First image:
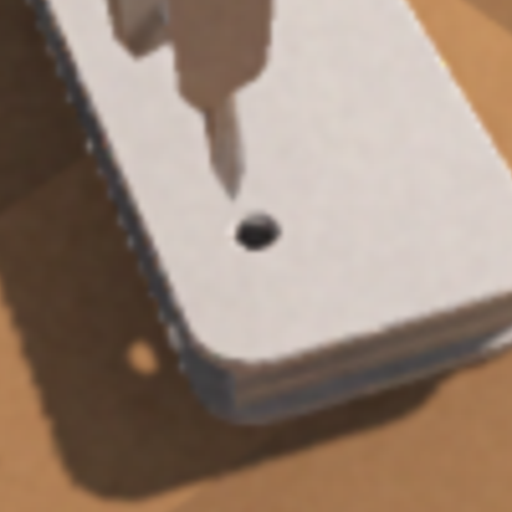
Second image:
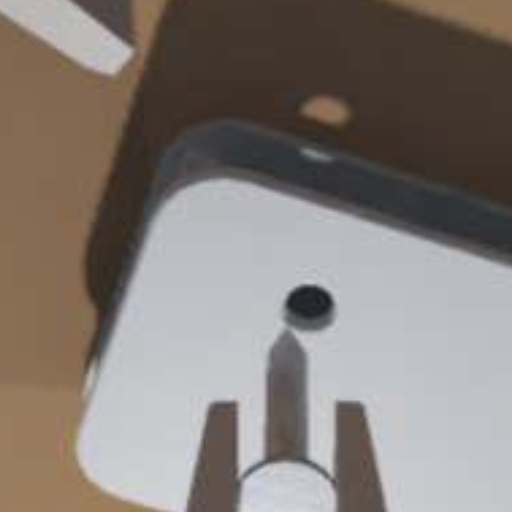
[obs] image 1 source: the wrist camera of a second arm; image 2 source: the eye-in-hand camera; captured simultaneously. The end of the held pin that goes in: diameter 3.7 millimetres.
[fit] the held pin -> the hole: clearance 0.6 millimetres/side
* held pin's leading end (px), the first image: (234, 199)
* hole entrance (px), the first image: (254, 231)
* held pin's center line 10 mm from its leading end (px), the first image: (224, 135)
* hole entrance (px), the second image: (309, 307)
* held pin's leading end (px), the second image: (287, 328)
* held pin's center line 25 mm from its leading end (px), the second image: (286, 483)
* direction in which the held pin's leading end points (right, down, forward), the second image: [0.03, -0.58, 0.81]
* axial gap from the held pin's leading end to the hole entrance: 10 mm
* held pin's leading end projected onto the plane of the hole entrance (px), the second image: (289, 271)
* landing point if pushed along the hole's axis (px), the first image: (236, 260)
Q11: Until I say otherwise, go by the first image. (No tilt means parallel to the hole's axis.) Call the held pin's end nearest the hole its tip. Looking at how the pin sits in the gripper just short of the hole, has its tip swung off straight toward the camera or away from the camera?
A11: Its tip has swung 2° away from the camera.
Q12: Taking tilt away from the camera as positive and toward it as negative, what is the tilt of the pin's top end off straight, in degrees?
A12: -2°
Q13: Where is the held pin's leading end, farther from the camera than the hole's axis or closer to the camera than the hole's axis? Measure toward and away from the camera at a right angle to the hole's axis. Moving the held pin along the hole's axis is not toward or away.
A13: closer
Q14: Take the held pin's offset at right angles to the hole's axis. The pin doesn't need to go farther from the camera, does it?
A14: Yes, it does.
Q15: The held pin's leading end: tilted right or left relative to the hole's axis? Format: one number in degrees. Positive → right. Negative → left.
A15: 4
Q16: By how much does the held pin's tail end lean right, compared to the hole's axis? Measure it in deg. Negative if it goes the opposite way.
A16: -4
